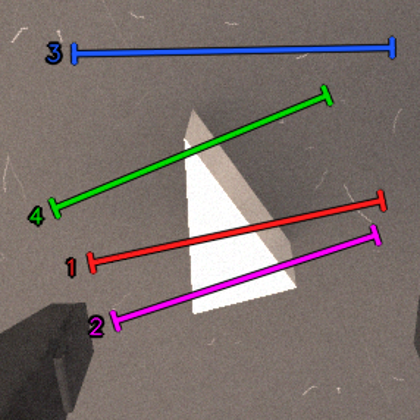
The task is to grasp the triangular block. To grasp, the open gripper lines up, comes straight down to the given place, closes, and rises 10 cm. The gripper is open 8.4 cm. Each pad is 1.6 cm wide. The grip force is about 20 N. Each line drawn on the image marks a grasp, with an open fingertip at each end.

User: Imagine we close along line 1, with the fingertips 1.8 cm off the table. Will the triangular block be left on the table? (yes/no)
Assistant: no
